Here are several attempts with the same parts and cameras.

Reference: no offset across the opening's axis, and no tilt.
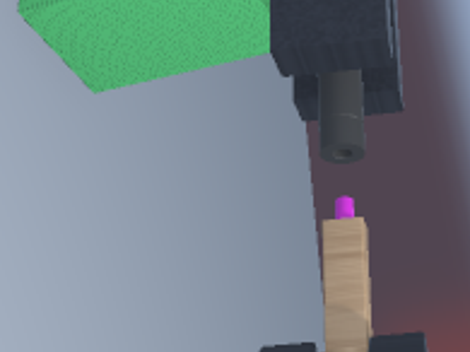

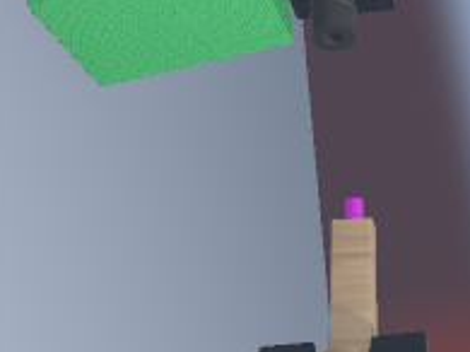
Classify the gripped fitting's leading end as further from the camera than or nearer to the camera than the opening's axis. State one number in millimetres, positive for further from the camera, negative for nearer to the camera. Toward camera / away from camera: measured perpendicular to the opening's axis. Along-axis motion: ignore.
+4
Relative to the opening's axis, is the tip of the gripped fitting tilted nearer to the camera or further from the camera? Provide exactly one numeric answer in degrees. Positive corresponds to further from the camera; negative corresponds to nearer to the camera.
+1
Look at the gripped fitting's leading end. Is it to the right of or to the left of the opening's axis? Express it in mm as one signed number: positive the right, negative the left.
+3
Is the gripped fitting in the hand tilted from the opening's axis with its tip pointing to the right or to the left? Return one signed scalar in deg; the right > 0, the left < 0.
+2
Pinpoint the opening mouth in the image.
x=333, y=38

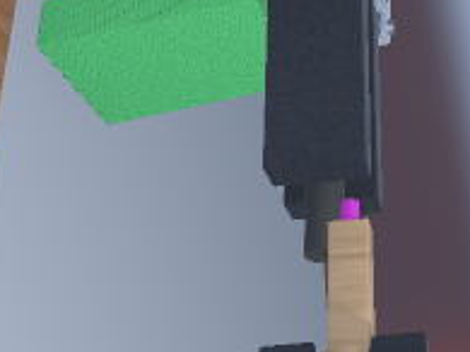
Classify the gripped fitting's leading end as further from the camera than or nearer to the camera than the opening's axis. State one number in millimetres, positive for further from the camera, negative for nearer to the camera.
-28
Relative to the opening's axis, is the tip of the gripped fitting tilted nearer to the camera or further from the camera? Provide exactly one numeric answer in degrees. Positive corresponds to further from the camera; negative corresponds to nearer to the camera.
0
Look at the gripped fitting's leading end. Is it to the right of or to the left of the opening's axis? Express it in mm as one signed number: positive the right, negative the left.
+5
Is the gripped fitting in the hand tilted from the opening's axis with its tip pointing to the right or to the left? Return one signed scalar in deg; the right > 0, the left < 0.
0
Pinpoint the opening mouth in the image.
x=324, y=255

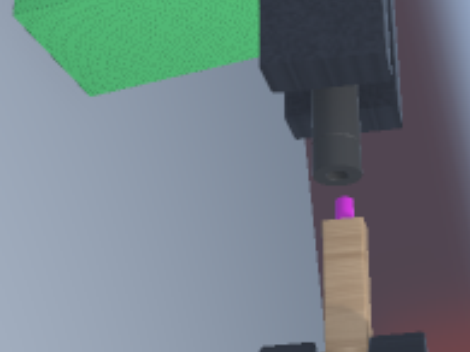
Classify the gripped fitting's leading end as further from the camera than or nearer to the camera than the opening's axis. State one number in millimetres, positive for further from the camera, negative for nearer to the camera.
+8
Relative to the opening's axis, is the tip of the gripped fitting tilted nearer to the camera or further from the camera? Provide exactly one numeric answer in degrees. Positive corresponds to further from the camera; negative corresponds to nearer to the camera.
0
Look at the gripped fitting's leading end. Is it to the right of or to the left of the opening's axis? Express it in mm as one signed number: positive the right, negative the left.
+1
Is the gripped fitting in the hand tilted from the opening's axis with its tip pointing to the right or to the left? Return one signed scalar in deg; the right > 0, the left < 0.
0
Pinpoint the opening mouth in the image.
x=337, y=175
